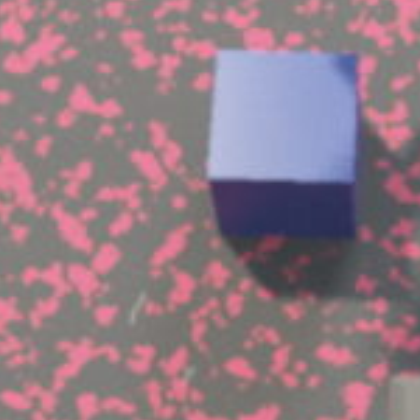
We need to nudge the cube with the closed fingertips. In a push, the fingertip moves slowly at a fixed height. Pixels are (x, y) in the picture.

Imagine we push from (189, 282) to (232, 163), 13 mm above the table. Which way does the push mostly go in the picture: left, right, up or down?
up

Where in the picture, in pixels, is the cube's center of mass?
(287, 146)

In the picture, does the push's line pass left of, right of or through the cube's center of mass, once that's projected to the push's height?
Left of it

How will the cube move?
It slides, and turns clockwise by about 35° (seen from above).
